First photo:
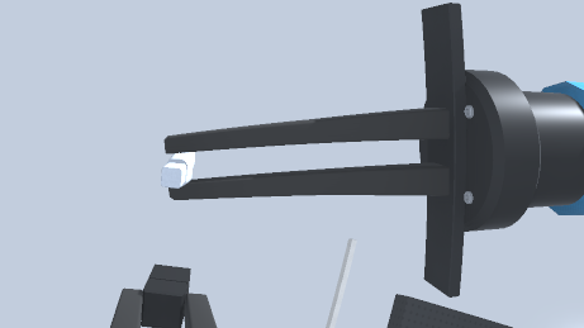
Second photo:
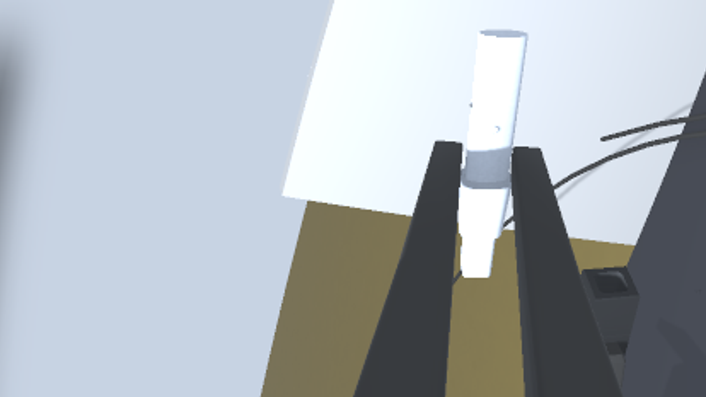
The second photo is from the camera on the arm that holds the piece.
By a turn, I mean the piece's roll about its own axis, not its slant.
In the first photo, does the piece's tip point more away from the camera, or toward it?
toward
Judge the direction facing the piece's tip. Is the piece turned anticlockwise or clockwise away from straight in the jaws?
clockwise
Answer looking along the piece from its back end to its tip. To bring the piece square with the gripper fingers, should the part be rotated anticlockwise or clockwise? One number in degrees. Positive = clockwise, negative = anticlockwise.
10
